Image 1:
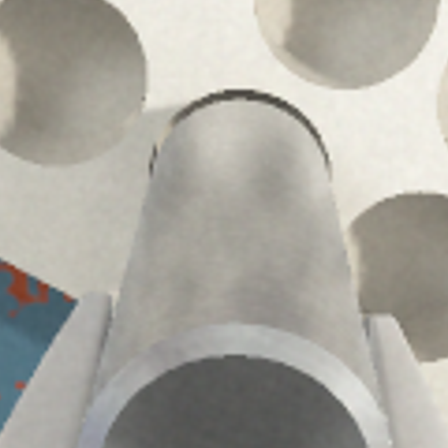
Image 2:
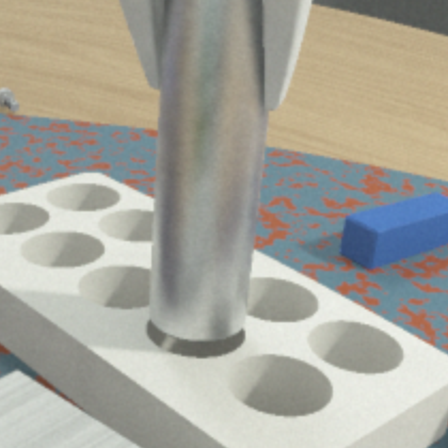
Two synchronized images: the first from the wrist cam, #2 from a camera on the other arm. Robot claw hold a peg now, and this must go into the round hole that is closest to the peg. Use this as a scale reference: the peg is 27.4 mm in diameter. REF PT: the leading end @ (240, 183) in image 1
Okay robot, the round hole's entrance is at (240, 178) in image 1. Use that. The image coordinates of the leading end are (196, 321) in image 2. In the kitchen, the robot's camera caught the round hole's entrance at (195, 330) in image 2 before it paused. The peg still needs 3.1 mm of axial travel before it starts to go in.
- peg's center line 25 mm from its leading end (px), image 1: (239, 228)
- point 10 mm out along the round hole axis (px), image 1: (240, 195)
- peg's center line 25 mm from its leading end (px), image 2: (203, 242)
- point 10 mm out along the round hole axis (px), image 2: (198, 300)
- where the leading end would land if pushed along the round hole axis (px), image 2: (195, 330)
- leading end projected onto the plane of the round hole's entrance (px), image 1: (240, 178)
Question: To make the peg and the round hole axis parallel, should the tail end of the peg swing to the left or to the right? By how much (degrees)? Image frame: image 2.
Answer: 0 deg
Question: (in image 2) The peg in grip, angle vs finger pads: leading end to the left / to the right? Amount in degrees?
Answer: 0 deg
